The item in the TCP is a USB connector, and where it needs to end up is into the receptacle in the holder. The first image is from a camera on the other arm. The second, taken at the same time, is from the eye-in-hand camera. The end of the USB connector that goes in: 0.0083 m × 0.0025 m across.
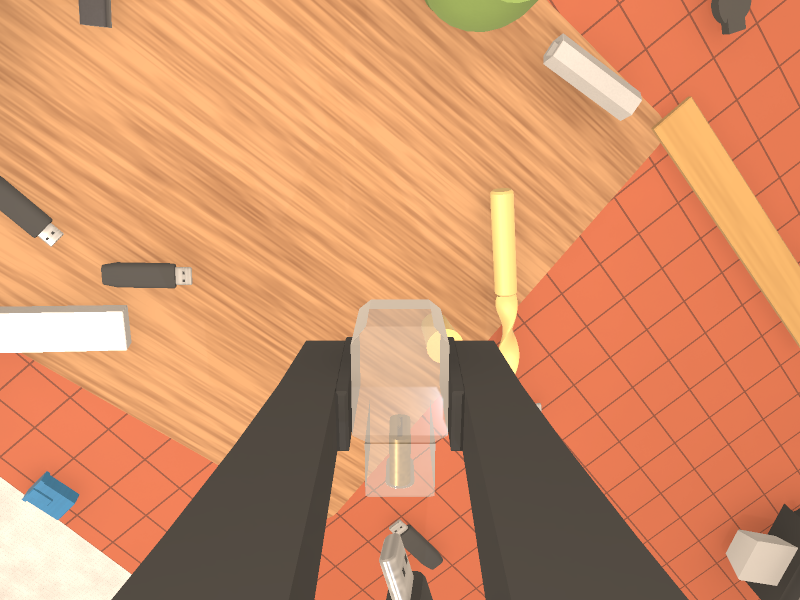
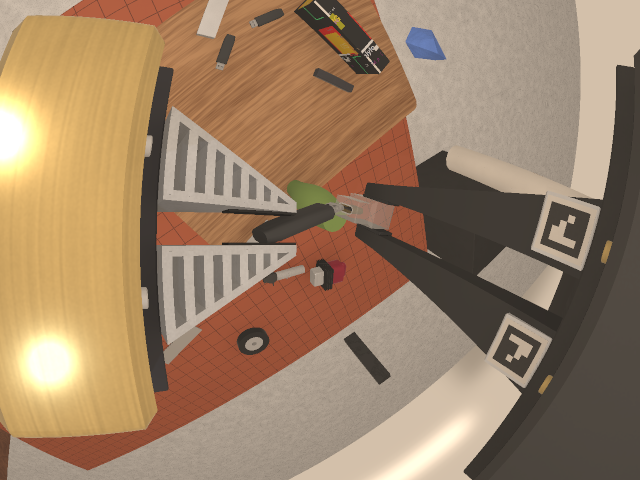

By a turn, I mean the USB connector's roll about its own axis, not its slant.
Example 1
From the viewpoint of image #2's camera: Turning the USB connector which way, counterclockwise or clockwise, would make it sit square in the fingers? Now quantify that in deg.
Counterclockwise, 15°
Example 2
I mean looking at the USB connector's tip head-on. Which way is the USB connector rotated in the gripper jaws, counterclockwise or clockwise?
Counterclockwise
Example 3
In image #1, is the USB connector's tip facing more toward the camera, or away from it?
Toward
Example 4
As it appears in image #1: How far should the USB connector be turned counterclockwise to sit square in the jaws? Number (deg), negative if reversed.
-15
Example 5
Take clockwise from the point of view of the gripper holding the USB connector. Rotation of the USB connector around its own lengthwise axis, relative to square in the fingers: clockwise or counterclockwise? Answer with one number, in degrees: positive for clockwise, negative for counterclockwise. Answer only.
15
